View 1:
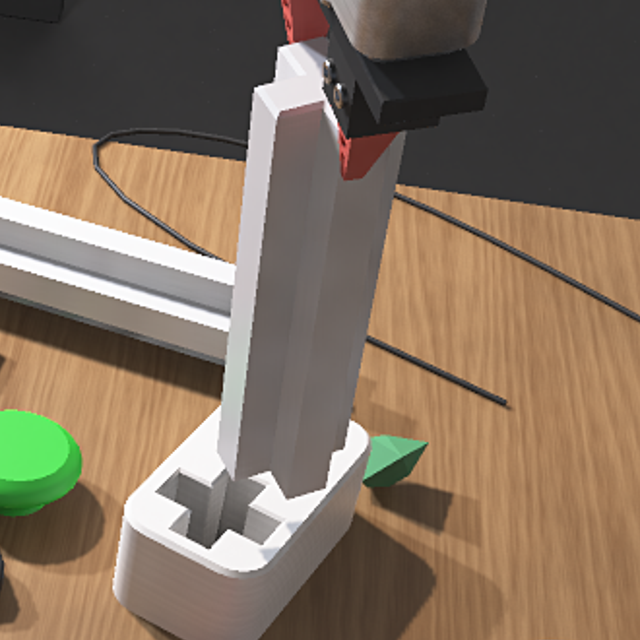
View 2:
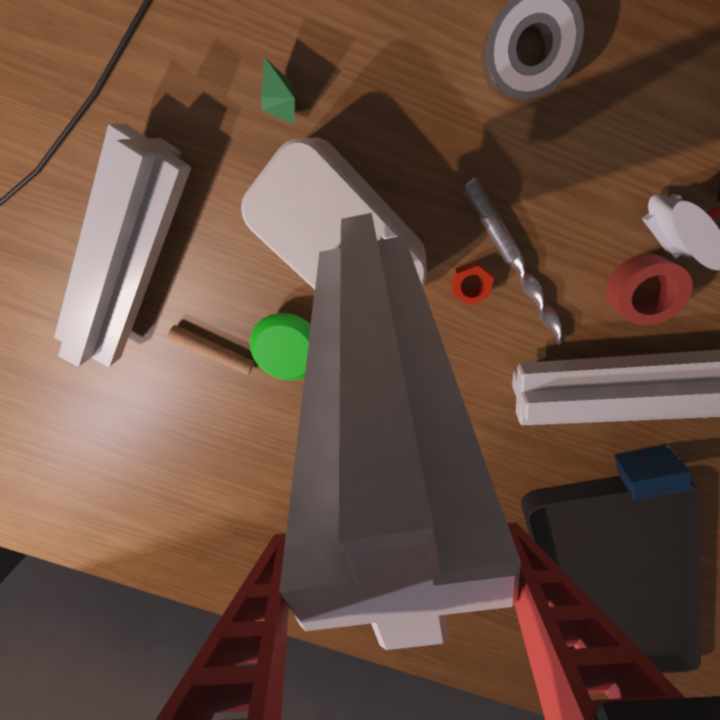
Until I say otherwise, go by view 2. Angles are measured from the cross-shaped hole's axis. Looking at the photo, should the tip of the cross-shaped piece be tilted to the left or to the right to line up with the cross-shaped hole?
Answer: To the right.

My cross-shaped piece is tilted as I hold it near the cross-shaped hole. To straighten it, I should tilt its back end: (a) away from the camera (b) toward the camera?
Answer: b

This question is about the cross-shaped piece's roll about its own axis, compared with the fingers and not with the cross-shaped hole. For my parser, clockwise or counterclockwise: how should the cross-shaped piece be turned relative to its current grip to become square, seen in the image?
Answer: clockwise

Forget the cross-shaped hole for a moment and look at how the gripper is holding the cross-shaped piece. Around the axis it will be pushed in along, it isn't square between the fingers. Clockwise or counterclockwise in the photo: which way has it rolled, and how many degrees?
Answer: counterclockwise, 9 degrees

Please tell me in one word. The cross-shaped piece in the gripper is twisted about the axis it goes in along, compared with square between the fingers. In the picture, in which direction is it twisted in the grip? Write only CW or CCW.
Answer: CCW

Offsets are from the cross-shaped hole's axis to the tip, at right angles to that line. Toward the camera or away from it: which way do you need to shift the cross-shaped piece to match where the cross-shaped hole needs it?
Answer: Away

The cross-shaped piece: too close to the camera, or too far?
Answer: Too close

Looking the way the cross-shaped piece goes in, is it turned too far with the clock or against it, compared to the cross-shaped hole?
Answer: With it

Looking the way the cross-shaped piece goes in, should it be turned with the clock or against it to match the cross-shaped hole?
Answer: Against it
